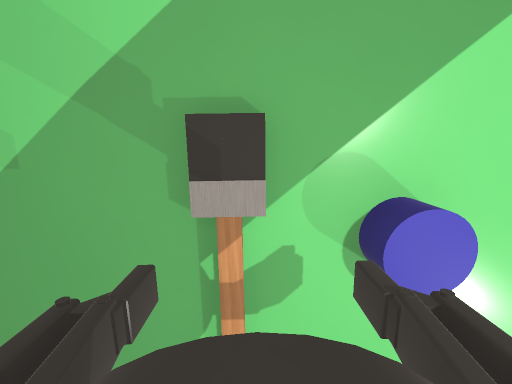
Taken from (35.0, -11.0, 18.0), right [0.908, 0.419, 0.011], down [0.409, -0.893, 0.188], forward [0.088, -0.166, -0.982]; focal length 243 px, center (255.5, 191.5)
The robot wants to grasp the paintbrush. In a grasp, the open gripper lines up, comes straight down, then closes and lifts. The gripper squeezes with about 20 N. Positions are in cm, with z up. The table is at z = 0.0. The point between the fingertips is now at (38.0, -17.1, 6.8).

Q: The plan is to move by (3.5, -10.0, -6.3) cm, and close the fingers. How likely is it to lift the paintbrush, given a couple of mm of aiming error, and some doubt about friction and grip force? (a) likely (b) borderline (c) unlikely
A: b

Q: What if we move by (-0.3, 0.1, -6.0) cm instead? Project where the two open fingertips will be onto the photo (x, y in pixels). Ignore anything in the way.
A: (185, 235) and (318, 232)

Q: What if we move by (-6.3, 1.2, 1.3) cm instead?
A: (12, 219) and (249, 214)

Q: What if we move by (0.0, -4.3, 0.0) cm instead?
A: (128, 350) and (314, 346)

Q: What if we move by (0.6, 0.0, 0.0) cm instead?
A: (169, 288) and (364, 284)

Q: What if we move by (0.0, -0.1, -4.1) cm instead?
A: (180, 250) and (328, 247)

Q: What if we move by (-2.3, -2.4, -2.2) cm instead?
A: (121, 281) and (286, 278)

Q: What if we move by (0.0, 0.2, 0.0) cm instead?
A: (159, 279) and (356, 275)
